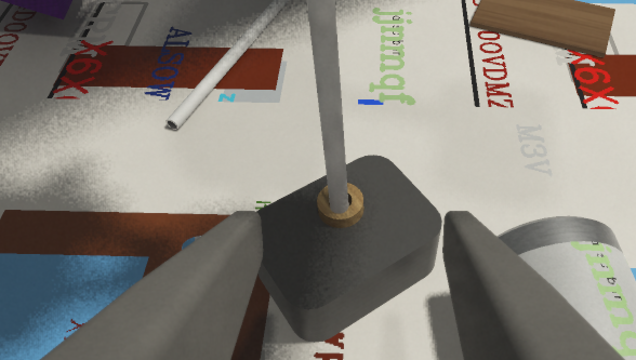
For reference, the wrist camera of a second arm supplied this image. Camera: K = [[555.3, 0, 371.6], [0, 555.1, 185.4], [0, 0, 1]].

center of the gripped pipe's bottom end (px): (339, 206)
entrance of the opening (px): (340, 200)
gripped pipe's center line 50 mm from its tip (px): (330, 102)
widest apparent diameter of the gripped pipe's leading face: 19 px
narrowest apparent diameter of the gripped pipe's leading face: 15 px
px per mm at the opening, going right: 2.8
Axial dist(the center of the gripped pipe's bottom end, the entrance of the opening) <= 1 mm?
yes
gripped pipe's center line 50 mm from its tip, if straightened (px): (331, 101)
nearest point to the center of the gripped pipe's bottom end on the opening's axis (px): (340, 199)
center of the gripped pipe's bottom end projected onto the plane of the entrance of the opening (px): (339, 206)
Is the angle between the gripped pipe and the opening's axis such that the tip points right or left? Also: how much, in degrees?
right, 1°
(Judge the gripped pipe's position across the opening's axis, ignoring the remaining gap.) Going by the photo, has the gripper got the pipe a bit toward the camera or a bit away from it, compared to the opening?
A bit toward the camera, 2.7 mm.
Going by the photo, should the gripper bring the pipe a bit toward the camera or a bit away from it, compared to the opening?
A bit away from the camera, 2.7 mm.
